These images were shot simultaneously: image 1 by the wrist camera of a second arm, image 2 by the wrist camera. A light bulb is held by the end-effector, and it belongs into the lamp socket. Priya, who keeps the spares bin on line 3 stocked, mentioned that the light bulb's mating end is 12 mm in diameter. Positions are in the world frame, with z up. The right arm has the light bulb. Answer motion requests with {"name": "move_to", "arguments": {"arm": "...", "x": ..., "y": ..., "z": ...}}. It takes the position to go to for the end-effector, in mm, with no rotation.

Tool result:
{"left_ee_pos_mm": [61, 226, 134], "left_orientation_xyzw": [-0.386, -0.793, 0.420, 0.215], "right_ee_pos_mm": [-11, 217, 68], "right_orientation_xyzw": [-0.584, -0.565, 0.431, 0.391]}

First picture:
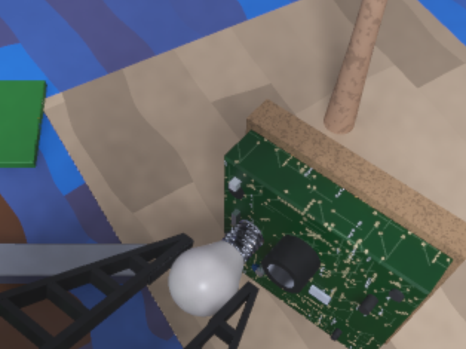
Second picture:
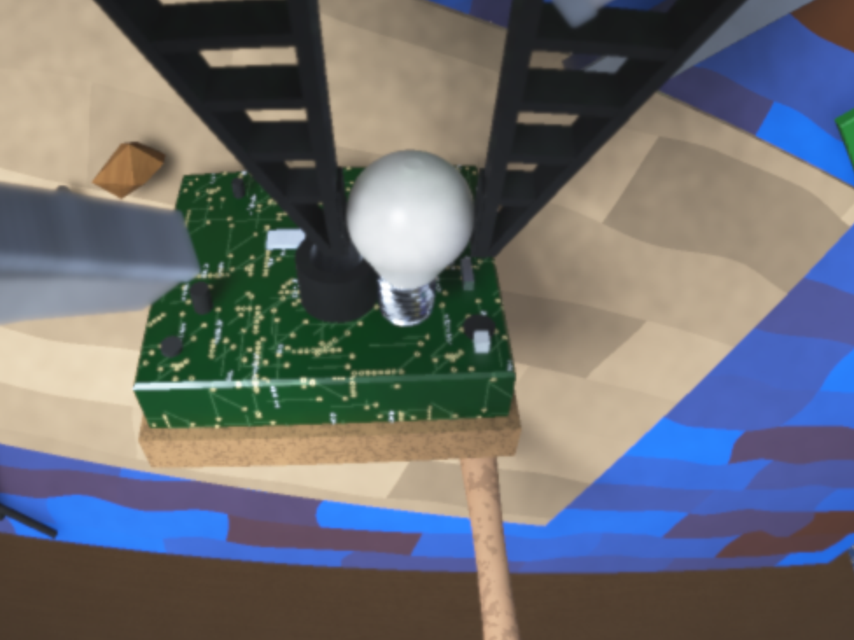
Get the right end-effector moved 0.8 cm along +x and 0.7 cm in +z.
{"name": "move_to", "arguments": {"arm": "right", "x": -3, "y": 217, "z": 75}}
